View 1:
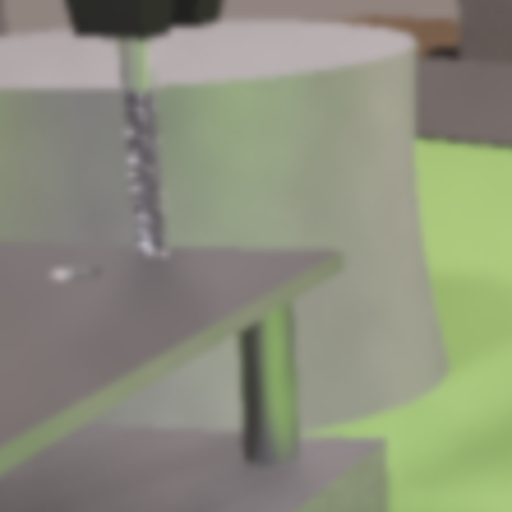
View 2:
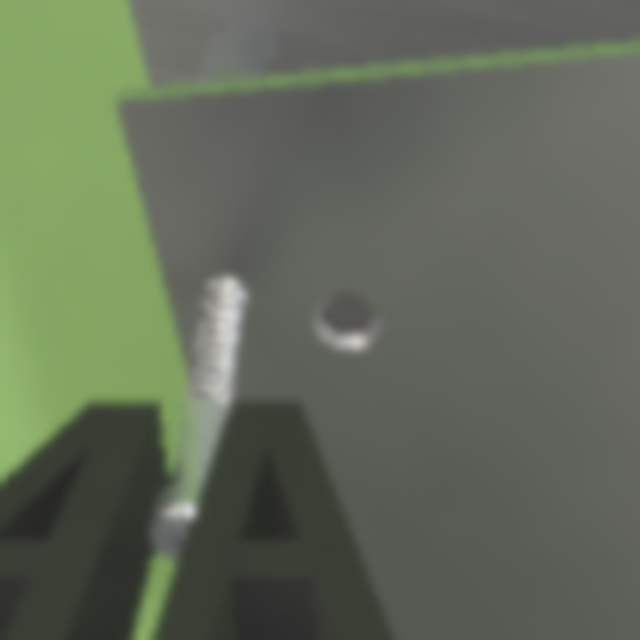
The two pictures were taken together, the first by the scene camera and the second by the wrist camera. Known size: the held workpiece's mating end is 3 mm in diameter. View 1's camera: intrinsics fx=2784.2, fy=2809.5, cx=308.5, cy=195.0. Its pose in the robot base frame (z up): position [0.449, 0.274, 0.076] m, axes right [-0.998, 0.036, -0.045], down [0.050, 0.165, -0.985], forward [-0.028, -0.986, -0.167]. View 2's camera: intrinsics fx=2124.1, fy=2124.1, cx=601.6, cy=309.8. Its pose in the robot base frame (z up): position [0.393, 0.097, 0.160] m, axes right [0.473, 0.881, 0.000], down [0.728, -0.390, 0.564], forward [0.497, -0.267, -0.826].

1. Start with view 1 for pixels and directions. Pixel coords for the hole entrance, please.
x=76, y=273
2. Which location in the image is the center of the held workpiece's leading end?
x=152, y=253
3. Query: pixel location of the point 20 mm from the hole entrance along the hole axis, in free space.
x=62, y=40
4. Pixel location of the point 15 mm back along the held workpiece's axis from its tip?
x=138, y=84
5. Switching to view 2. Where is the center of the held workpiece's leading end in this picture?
x=225, y=293
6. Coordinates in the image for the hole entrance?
x=347, y=320
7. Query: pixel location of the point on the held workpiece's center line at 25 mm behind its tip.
x=189, y=512
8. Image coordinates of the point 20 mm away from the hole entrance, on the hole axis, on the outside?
x=317, y=492
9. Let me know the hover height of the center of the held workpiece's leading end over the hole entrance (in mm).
0.2 mm
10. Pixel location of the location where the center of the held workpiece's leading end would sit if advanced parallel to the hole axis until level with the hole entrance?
x=225, y=291
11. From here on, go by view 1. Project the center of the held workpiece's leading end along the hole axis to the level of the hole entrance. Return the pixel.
x=152, y=255
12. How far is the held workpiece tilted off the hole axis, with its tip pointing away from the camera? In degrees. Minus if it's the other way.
+3
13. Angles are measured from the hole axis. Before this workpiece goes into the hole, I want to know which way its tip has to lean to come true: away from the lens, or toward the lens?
Toward the lens
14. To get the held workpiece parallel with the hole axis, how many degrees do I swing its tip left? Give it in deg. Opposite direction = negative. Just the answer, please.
+2
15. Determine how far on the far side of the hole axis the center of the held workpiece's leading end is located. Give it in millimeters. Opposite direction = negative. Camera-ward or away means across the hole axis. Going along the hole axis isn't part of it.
+6.2
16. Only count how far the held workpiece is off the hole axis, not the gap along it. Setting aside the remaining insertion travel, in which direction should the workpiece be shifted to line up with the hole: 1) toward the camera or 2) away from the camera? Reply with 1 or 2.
1
